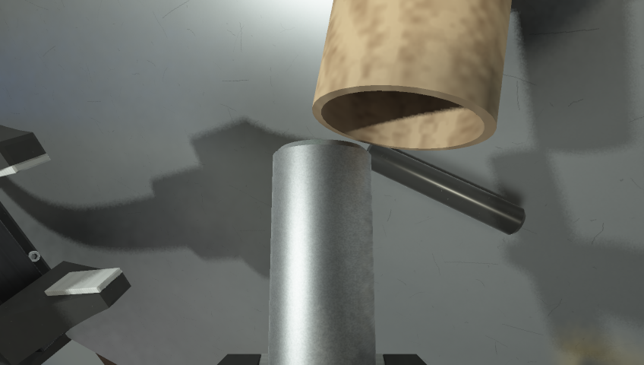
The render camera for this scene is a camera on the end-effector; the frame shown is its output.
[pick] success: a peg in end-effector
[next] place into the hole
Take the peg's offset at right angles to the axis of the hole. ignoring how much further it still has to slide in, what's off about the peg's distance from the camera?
it's too far

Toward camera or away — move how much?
16.1 mm toward the camera.

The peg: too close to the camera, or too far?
Too far

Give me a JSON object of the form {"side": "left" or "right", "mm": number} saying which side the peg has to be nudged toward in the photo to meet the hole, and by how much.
{"side": "right", "mm": 13.2}

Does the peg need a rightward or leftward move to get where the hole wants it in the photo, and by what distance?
Rightward, 13.2 mm

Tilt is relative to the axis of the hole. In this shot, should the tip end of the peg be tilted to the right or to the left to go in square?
It should be tilted to the right.

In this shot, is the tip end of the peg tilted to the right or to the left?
It's tilted to the left.

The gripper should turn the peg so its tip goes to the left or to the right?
So the tip goes to the right.
